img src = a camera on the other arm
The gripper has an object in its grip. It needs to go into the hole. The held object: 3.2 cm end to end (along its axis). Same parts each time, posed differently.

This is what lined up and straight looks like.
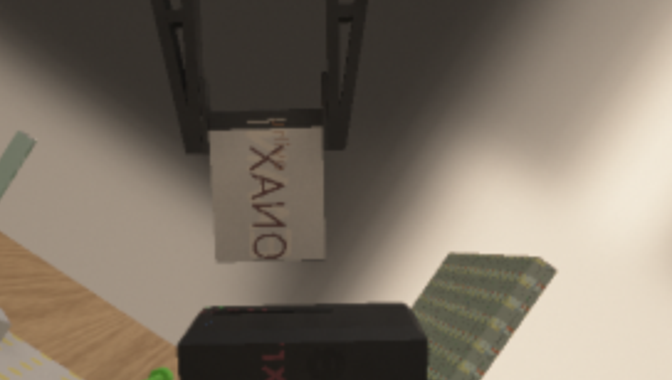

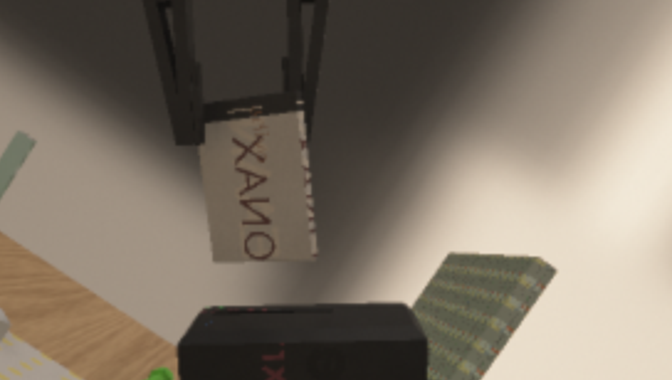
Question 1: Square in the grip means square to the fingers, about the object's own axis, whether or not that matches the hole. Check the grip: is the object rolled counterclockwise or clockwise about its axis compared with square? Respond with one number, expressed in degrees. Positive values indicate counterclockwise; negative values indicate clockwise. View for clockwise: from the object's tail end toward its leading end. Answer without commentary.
-29

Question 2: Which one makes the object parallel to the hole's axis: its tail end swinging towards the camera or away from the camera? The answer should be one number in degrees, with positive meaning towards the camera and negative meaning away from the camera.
0

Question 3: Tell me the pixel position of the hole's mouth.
(272, 311)

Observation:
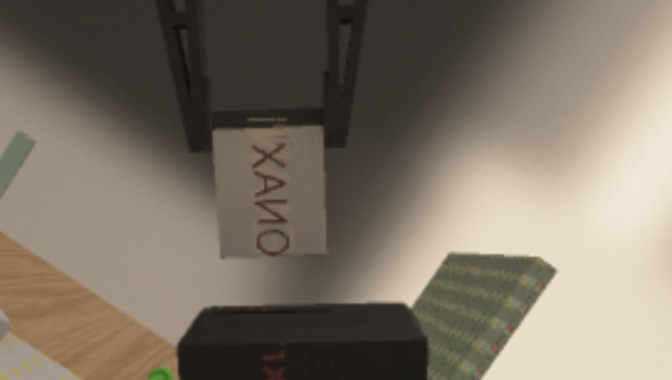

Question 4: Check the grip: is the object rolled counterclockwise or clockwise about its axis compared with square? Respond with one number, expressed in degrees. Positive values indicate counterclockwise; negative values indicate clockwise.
0

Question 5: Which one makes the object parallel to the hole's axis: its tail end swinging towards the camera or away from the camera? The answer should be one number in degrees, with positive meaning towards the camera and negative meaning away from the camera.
-1

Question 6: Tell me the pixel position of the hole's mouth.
(272, 311)

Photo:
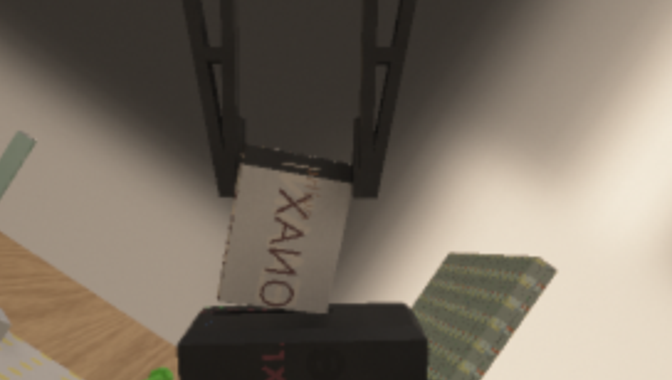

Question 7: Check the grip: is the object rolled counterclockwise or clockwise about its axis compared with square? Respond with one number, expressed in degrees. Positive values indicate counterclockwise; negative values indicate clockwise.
+21

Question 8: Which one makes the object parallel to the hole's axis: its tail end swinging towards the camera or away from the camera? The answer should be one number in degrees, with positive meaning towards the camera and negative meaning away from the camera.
-1

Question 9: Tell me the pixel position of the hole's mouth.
(272, 311)

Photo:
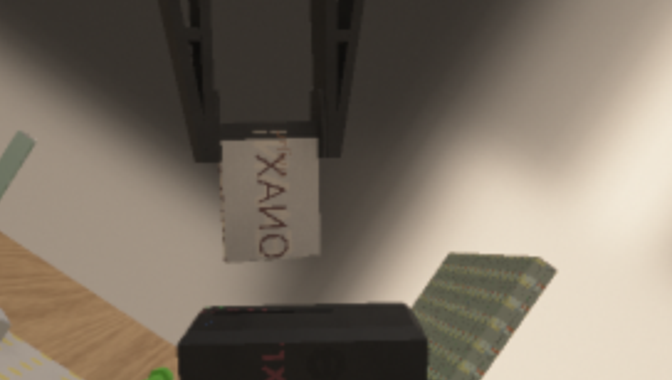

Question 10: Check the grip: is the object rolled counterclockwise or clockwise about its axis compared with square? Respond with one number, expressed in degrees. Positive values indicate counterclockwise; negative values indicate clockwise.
+3

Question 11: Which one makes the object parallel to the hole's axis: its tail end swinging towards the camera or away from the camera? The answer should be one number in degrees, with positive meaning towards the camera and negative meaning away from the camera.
0

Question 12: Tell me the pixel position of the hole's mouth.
(272, 311)

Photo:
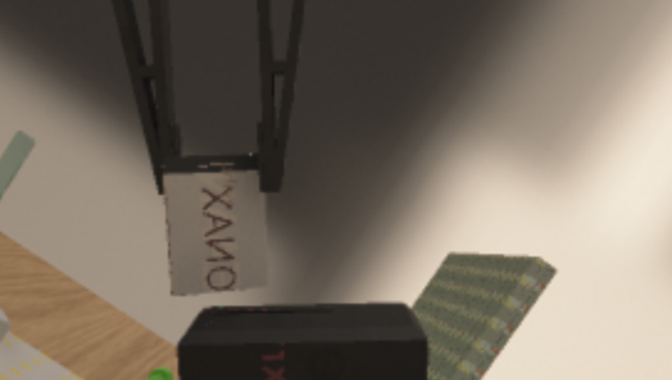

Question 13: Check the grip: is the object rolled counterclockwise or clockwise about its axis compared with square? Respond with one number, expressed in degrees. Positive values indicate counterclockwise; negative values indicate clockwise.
+25

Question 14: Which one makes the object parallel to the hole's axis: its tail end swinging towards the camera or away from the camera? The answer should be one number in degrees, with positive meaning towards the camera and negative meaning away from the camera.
0

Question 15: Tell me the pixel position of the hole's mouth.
(272, 311)

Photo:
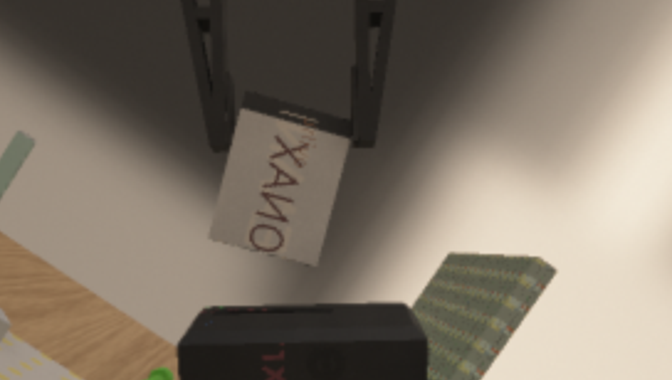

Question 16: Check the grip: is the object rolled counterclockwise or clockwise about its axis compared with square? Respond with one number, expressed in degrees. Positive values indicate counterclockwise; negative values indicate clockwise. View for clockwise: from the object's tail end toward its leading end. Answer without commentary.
+7

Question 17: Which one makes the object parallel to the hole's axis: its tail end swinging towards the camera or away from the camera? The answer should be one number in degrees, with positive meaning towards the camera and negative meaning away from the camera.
+9

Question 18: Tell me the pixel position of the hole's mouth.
(272, 311)
